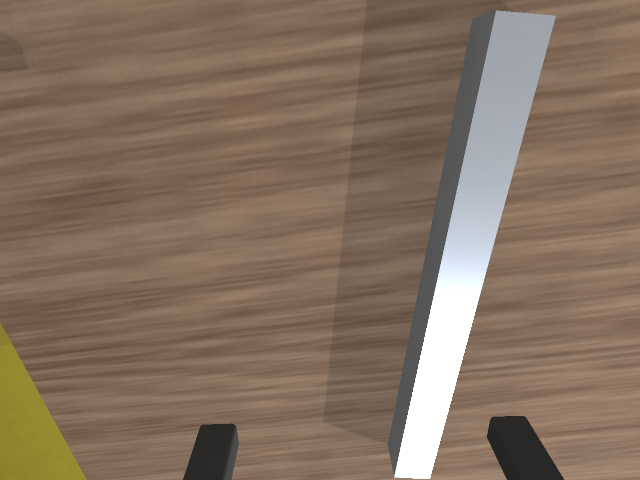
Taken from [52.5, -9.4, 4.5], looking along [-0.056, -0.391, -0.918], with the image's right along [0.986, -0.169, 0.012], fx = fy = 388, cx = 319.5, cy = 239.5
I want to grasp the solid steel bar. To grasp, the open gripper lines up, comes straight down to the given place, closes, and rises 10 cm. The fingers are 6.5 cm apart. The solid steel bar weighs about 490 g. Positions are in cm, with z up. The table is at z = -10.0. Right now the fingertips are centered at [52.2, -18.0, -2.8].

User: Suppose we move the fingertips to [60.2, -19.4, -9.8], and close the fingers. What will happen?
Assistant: A finger hits the solid steel bar on the way in.

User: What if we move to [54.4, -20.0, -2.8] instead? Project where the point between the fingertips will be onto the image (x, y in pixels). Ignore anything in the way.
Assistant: [450, 470]

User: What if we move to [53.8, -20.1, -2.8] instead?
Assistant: [428, 477]
